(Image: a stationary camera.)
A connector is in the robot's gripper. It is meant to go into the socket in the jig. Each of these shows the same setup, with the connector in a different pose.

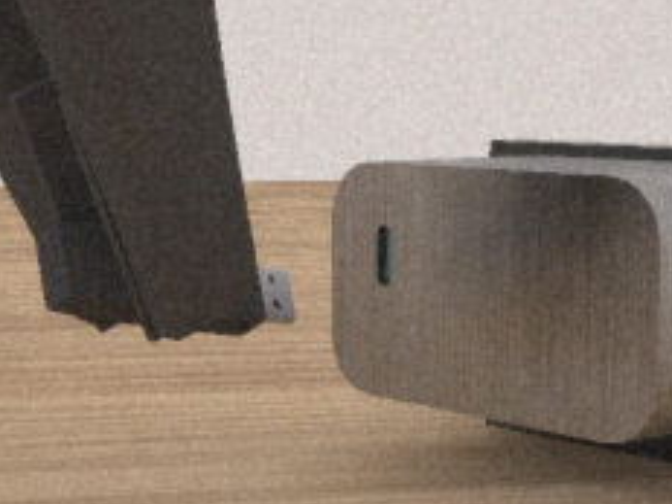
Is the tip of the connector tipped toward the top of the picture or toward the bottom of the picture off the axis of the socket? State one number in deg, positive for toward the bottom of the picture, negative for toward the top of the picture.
9.8
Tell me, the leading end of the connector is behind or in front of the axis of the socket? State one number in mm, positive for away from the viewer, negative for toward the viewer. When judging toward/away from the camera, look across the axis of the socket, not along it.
0.6
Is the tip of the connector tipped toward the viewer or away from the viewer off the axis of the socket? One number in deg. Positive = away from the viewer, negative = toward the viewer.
1.8
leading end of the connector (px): [286, 297]
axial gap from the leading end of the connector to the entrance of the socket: 17.8 mm

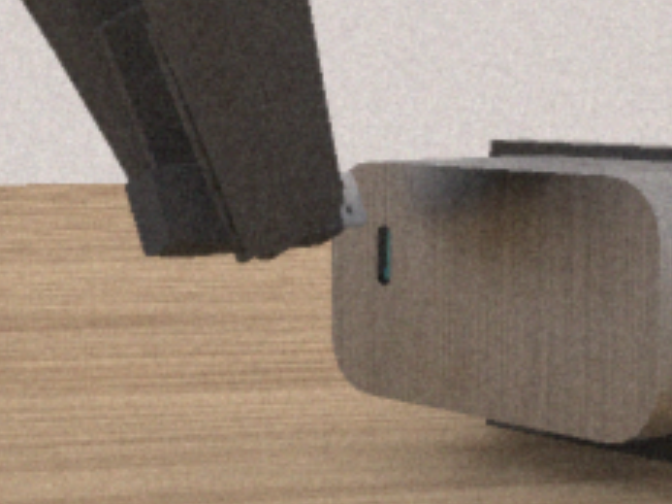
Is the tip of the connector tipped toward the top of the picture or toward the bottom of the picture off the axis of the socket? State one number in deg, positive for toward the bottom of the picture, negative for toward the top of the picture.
-0.6
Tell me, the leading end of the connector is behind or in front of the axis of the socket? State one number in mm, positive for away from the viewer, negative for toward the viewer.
-0.9
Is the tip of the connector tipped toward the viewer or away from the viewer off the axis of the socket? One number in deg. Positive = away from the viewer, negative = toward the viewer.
5.8
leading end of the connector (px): [355, 199]
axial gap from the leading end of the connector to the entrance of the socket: 5.4 mm
